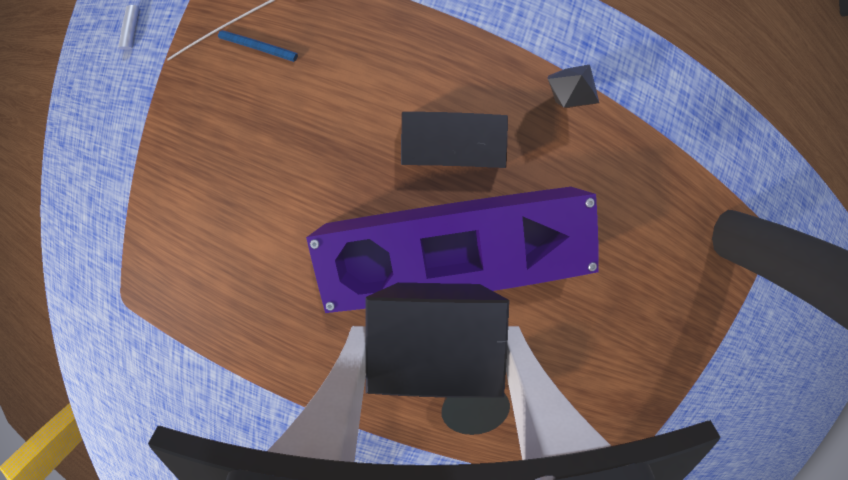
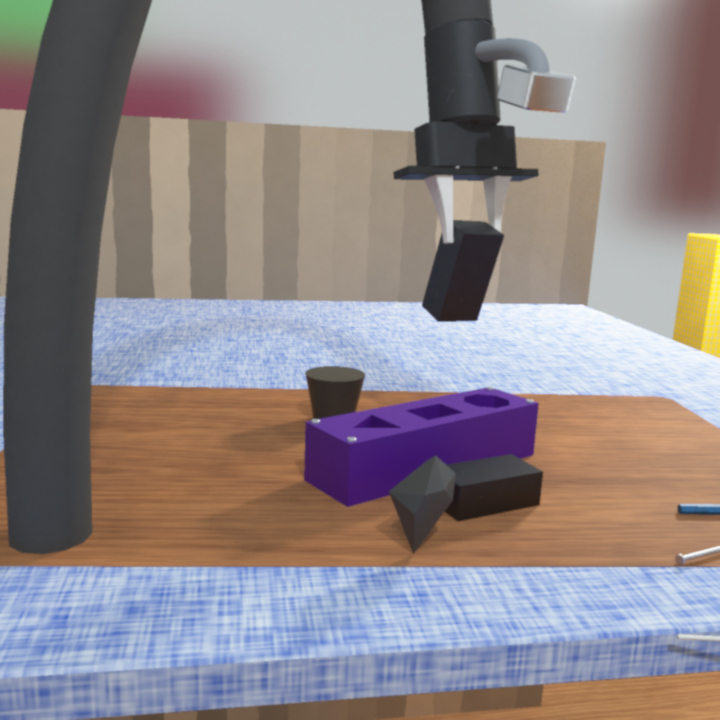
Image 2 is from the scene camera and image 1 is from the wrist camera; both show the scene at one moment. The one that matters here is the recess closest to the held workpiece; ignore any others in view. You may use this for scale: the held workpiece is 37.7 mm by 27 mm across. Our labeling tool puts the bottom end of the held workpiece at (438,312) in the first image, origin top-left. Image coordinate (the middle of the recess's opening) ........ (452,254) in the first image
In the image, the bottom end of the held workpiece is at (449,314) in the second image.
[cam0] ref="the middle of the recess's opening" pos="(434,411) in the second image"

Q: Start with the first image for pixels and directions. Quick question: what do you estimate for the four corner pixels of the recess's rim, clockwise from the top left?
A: (419,238), (478,229), (483,270), (426,278)
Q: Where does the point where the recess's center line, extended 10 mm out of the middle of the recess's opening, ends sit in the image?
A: (453,259)
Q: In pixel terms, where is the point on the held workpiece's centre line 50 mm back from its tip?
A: (437,332)
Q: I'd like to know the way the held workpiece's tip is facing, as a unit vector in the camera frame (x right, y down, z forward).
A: [0.05, 0.06, 1.00]
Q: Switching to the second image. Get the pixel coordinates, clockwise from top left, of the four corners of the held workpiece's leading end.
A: (422,307), (459,306), (475,321), (438,322)
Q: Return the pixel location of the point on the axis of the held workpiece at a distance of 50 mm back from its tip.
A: (466,256)
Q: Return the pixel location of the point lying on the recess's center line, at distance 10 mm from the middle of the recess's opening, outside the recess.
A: (435,399)
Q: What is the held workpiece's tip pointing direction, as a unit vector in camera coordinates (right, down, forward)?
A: [-0.21, 0.85, 0.48]
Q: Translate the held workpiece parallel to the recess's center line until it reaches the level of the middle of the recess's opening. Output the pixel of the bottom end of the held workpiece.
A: (442,408)
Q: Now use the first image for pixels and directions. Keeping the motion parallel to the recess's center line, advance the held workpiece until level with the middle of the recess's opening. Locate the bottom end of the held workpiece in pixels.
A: (436,260)
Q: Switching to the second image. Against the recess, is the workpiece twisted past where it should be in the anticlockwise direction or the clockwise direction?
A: clockwise
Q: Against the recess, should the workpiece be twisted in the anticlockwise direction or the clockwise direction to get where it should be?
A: anticlockwise
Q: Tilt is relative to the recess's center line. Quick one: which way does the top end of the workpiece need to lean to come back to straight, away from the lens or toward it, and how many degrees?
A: Away from the lens, 14°
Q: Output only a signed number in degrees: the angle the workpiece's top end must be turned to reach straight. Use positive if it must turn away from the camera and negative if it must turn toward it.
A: 14
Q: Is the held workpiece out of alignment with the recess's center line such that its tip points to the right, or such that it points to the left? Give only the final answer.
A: Left
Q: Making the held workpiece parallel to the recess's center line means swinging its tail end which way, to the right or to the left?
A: Left
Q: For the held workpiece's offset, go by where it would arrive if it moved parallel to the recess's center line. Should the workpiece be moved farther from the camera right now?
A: No
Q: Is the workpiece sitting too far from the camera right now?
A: Yes
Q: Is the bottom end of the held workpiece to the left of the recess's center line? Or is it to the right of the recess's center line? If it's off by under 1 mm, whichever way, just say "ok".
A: Right
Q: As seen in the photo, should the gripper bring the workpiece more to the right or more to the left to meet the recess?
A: It should bring it more to the left.
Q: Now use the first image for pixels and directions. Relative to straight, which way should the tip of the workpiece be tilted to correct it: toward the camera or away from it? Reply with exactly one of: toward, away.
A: toward
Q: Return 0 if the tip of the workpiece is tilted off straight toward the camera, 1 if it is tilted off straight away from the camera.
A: 1
